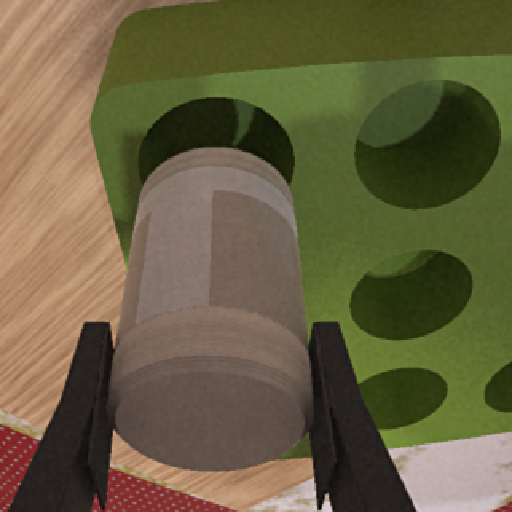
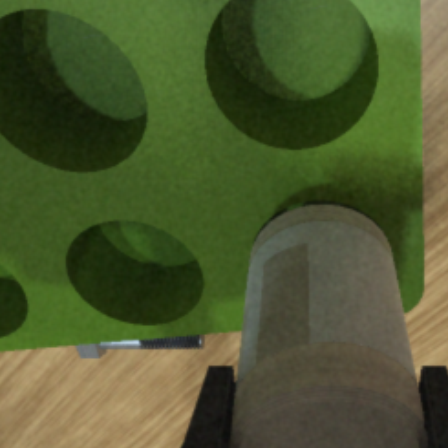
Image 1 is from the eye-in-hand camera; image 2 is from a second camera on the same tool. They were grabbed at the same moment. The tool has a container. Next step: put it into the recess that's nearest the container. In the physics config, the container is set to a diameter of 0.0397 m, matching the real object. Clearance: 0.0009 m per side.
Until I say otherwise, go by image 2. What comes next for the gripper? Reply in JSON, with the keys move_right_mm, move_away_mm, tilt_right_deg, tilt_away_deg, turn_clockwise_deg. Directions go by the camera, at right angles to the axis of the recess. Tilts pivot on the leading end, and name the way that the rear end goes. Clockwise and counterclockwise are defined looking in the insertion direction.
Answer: {"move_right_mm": -0.1, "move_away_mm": 6.3, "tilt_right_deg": -2, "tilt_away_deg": 1, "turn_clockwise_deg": 0}
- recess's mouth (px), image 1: (216, 166)
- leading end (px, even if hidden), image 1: (216, 206)
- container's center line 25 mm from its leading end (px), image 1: (214, 275)
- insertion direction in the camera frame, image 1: [0.00, -0.65, 0.76]
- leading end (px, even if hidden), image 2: (321, 261)
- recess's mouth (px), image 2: (320, 259)
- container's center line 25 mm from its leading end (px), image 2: (323, 321)
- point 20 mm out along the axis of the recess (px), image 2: (320, 304)
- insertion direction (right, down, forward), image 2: [0.00, -0.65, 0.76]
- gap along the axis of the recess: 9.1 mm
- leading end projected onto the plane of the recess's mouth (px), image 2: (321, 242)
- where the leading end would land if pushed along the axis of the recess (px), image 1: (215, 186)

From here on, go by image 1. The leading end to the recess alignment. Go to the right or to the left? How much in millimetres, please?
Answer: 0.3 mm right

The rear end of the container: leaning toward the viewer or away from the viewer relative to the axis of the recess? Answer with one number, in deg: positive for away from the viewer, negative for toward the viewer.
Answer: 1
